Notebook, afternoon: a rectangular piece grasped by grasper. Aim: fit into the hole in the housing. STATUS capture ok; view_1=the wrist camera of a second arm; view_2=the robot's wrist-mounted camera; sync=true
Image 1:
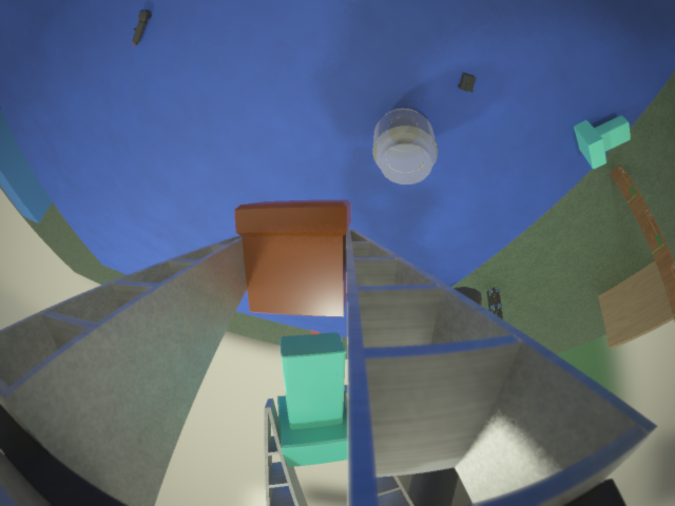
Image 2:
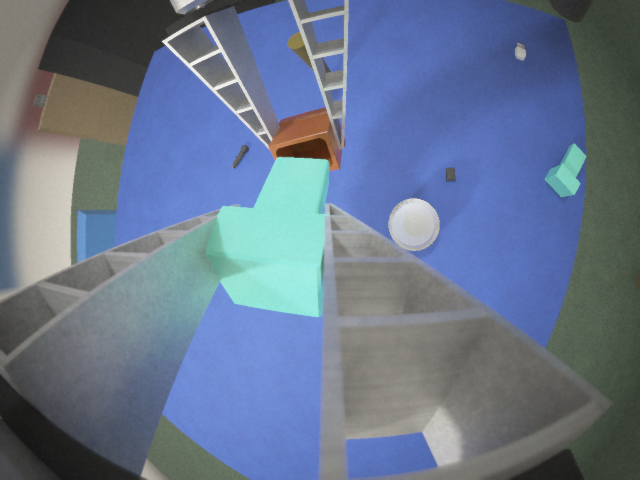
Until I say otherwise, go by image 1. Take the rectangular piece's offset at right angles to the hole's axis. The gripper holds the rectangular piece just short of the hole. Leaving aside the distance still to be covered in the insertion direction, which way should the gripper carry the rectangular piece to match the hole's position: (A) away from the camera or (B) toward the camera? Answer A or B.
A

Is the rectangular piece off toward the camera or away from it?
toward

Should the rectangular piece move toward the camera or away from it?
away

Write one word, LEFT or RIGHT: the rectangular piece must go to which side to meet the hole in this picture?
LEFT

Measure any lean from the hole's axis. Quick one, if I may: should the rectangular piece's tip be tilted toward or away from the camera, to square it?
Away

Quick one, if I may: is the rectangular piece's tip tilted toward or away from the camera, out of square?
Toward
